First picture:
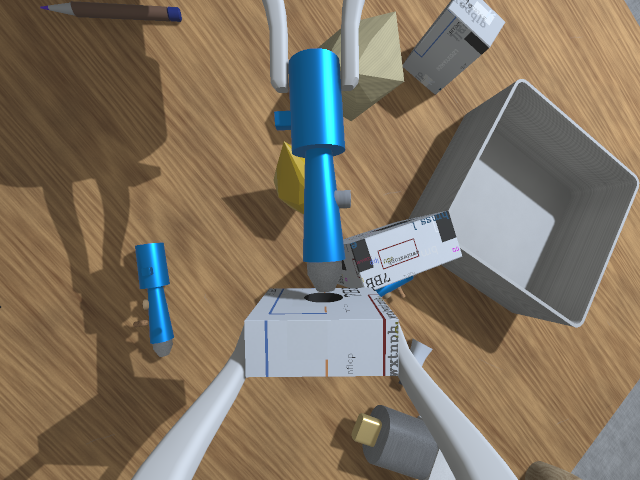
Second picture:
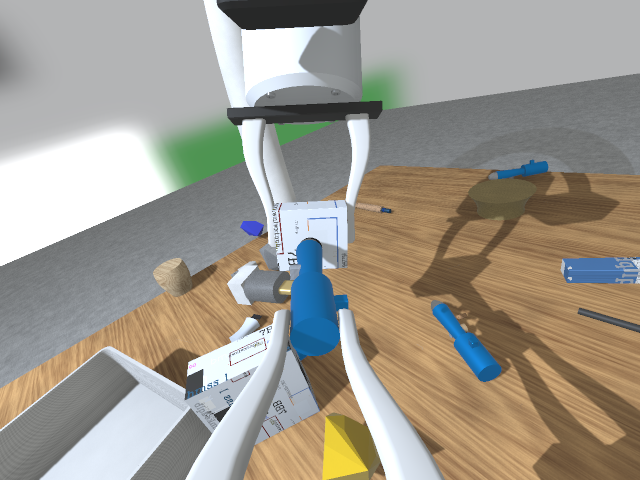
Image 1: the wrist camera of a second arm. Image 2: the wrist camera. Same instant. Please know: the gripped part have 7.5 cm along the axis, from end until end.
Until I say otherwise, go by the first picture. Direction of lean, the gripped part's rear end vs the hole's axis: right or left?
left
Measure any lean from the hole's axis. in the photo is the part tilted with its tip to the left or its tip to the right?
right
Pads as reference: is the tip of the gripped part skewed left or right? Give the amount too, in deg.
right, 2°
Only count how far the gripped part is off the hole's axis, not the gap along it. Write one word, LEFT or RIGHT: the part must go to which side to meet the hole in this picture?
LEFT
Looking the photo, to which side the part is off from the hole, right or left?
Right
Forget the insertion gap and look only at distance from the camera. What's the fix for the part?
Move it away from the camera.
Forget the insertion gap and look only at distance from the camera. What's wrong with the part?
Too close to the camera.
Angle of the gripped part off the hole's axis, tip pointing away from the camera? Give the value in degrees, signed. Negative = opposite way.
-1
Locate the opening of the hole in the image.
(323, 297)
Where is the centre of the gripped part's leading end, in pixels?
(325, 290)
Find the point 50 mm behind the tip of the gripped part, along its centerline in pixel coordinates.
(318, 141)
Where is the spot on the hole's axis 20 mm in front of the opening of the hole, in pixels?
(323, 241)
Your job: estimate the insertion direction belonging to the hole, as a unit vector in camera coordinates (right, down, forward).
[0.01, 1.00, 0.06]
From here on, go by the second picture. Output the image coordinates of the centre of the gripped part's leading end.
(308, 243)
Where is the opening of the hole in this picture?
(310, 248)
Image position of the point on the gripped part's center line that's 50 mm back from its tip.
(312, 294)
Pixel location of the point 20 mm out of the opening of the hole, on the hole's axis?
(310, 264)
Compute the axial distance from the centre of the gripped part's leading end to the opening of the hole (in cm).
0.4 cm
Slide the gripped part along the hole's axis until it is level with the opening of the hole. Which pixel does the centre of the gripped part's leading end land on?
(308, 241)
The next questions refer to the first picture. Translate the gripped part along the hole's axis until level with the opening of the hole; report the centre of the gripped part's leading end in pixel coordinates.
(325, 300)
